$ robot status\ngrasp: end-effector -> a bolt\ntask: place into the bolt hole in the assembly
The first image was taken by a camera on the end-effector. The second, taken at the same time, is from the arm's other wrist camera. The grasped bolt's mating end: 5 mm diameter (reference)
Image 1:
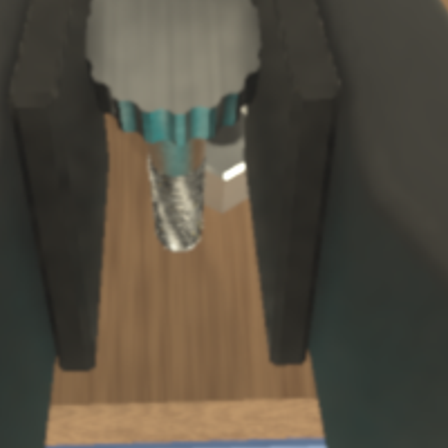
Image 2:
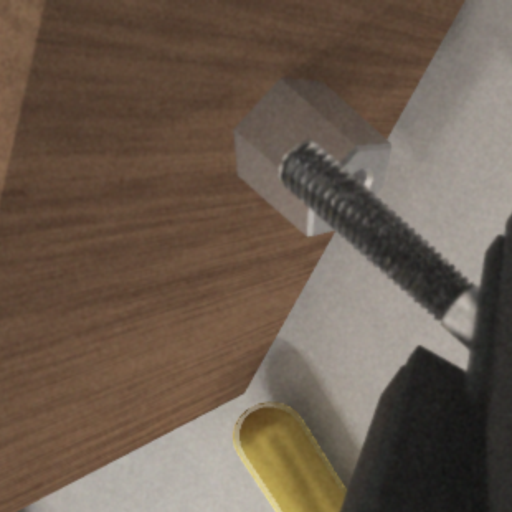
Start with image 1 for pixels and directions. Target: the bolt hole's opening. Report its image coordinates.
(221, 120)

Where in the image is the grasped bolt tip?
(178, 229)

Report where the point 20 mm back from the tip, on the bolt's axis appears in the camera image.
(176, 146)

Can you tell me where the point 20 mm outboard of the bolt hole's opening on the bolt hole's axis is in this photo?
(230, 18)

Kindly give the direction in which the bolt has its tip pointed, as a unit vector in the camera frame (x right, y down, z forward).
[0.01, 0.49, 0.87]

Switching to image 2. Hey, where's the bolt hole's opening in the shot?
(351, 192)

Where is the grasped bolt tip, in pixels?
(297, 160)

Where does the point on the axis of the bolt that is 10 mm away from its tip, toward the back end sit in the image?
(381, 236)

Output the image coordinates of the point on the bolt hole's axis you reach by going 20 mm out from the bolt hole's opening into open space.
(487, 313)

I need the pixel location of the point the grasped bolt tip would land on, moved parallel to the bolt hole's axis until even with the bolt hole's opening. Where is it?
(295, 159)

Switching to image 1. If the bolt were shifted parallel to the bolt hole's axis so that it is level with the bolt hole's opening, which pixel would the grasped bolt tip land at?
(178, 230)

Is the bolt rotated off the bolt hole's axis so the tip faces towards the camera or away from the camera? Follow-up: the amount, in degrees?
0.0°

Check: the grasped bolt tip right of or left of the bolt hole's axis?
Left

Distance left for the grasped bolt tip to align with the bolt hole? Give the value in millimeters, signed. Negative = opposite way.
-4.2

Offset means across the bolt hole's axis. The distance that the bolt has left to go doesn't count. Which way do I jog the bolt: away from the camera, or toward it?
away

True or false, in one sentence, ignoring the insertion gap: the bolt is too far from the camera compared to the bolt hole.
False, it is not too far from the camera.
